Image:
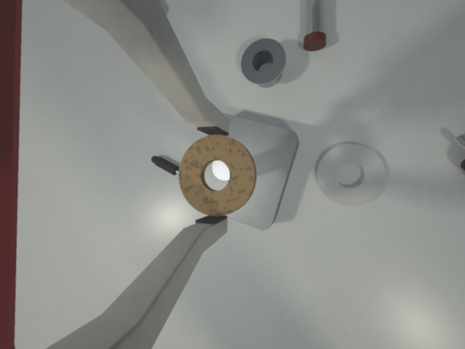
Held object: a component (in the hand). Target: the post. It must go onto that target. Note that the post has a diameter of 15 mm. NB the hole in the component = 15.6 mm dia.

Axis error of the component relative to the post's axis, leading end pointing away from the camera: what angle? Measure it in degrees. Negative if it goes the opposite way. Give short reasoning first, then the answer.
Leading end at (218, 175)
10 mm back along its center line: (210, 175)
If it were straight, that would be at (210, 175)
The difference has a component of 0.0 px closer to the camera
At about 1.94 px/mm, that's 0.0 / 1.94 = 0.0 mm
Its tail end leans asin(0.0 / 10) = 0° that way
Answer: 0
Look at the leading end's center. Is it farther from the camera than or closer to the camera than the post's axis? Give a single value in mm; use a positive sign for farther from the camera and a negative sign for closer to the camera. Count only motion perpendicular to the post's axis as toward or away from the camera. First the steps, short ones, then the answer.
Leading end at (218, 175), post at (224, 166)
Gap along the axis ≈ 10.0 mm
Pushed straight on, it lands at (224, 175)
Its miss has a component of 0.9 px closer to the camera
Scale that way ≈ 1.7 px/mm
Offset = 0.9 / 1.7 = 0.5 mm
Answer: -0.5
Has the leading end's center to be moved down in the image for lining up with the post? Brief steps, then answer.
Leading end at (218, 175), post at (224, 166)
Gap along the axis ≈ 10.0 mm
Pushed straight on, it lands at (224, 175)
Its miss has a component of 8.7 px down in the image
Scale that way ≈ 1.8 px/mm
Offset = 8.7 / 1.8 = 4.8 mm
Answer: no
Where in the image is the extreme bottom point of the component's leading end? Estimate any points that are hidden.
(215, 214)
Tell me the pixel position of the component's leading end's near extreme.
(256, 178)
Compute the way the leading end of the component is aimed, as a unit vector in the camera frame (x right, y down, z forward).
[0.29, 0.00, 0.96]
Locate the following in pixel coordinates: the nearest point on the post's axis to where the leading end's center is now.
(218, 166)
